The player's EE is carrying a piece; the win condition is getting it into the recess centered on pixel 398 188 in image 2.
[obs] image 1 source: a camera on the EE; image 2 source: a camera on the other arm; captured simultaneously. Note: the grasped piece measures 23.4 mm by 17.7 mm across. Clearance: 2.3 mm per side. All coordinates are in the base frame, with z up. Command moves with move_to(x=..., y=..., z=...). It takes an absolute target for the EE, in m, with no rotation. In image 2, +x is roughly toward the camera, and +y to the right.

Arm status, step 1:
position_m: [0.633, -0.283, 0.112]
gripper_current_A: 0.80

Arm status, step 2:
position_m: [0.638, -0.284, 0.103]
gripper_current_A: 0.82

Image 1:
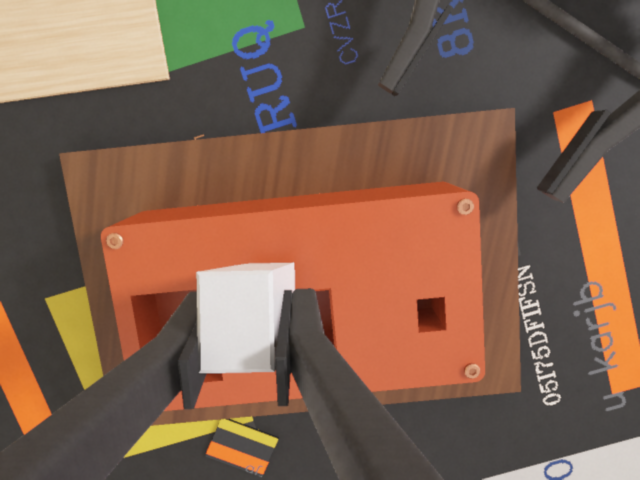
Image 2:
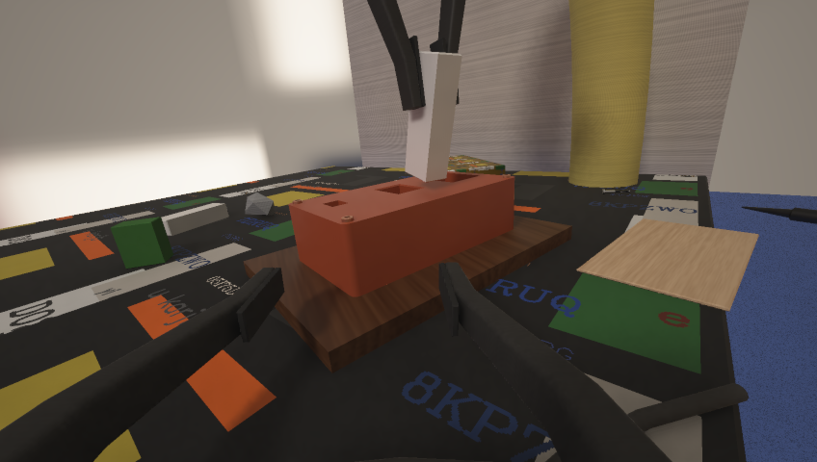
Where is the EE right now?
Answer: [0.638, -0.284, 0.103]
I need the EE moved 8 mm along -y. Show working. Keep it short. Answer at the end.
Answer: Now at [0.638, -0.284, 0.103]
Move by [0.000, -0.008, 0.000]
x: 0.638 + 0.000 = 0.638
y: -0.284 - 0.008 = -0.292
z: 0.103 + 0.000 = 0.103
=> move_to(x=0.638, y=-0.292, z=0.103)
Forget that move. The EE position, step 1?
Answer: [0.633, -0.283, 0.112]
